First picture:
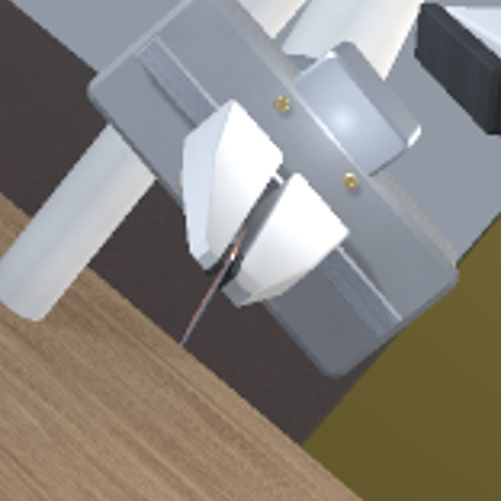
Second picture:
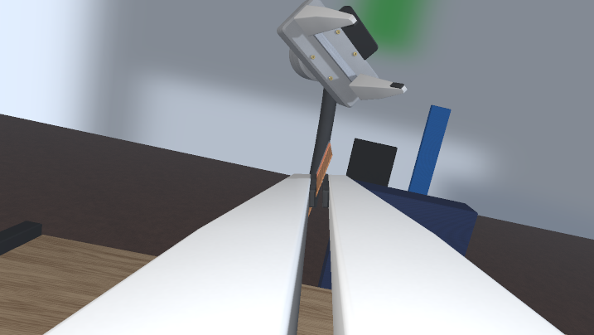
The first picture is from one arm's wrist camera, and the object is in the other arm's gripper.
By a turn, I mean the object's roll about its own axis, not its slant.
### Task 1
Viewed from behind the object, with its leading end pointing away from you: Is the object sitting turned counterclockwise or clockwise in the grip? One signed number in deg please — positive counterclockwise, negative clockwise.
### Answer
-19.3
